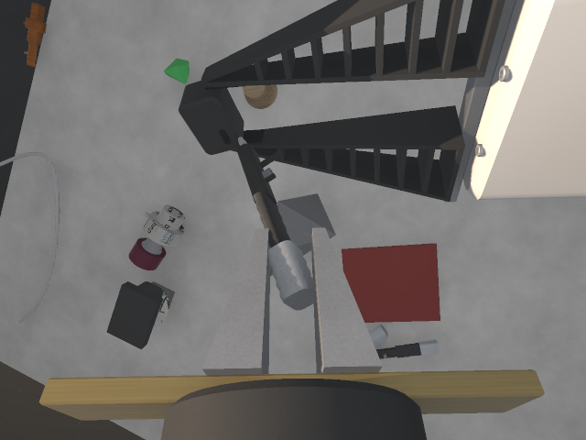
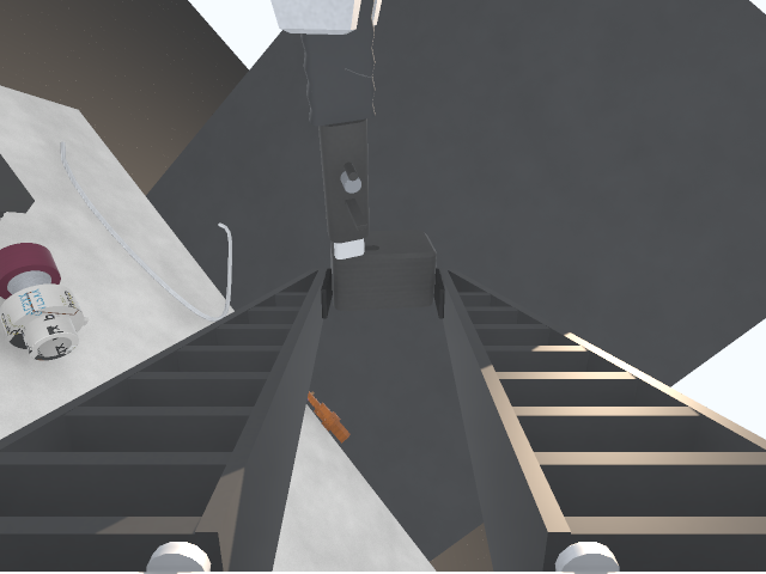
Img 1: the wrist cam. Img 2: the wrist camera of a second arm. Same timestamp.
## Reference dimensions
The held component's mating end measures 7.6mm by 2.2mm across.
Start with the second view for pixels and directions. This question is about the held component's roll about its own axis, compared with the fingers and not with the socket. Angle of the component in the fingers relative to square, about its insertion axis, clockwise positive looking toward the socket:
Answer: -27°
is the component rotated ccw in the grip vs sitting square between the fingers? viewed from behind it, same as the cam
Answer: yes
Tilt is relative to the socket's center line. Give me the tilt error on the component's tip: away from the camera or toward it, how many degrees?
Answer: Away from the camera, 17°
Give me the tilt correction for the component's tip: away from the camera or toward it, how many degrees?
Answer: Toward the camera, 17°
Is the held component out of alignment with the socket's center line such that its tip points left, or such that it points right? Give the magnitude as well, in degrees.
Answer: 1° right
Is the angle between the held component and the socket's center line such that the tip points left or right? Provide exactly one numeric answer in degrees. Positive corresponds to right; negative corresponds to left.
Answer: 1
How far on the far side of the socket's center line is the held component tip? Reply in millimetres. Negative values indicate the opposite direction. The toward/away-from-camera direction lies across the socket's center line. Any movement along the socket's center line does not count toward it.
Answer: -7.4
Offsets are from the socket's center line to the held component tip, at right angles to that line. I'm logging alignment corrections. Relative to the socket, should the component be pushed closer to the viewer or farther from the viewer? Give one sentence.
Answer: It should be pushed farther from the viewer.
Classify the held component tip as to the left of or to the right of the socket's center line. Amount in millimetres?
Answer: 3.6 mm left
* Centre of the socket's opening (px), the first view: (225, 137)
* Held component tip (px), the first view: (243, 142)
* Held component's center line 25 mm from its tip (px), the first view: (257, 180)
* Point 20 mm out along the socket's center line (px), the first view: (220, 169)
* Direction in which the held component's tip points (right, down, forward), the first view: [-0.31, -0.73, 0.61]
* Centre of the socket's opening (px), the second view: (363, 248)
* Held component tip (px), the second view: (349, 254)
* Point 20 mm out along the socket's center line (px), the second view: (363, 174)
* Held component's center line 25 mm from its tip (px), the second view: (345, 169)
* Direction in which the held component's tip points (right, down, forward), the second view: [0.00, 0.71, 0.70]
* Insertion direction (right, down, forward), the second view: [-0.02, 0.88, 0.47]
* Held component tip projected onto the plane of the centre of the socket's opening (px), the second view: (349, 260)
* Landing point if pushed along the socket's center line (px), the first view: (243, 140)
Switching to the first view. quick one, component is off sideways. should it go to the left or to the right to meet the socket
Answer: to the left
